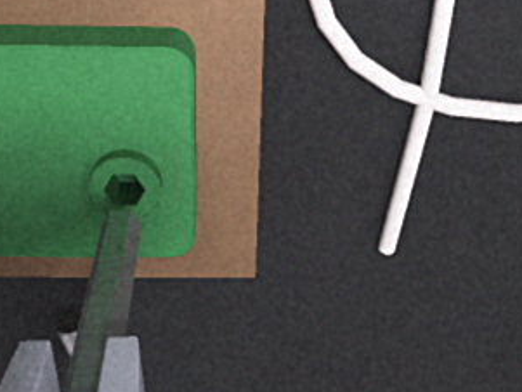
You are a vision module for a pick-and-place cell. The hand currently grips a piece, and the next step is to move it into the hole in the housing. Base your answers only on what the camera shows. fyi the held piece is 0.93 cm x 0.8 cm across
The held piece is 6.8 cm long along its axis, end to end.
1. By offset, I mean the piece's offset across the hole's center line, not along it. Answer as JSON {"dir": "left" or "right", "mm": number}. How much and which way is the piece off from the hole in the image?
{"dir": "right", "mm": 1.0}

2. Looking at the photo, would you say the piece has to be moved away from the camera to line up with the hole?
No
